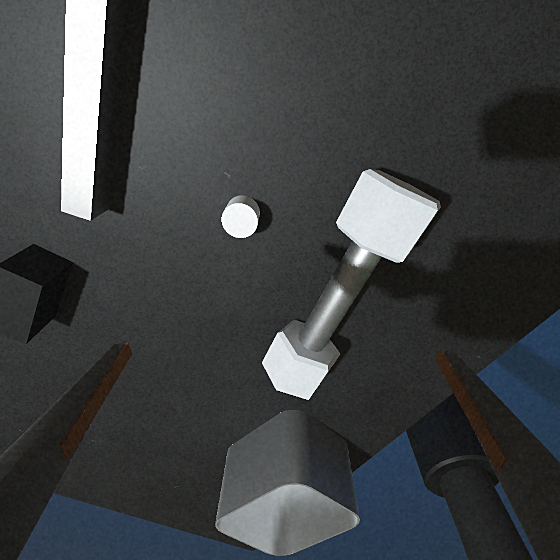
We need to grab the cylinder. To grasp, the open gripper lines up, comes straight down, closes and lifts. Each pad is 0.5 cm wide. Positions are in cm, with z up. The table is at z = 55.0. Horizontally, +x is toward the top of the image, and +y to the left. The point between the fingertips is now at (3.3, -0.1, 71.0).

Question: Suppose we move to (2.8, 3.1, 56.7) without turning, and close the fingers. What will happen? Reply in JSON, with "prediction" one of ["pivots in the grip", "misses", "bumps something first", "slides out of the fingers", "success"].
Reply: {"prediction": "success"}

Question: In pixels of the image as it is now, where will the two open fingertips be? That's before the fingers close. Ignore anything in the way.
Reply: (172, 218) and (311, 220)

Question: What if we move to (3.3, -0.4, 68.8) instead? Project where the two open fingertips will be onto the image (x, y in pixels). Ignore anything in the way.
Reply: (162, 309) and (422, 315)

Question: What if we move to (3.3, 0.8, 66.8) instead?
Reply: (151, 284) and (380, 288)

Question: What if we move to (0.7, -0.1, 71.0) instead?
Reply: (146, 401) and (420, 407)
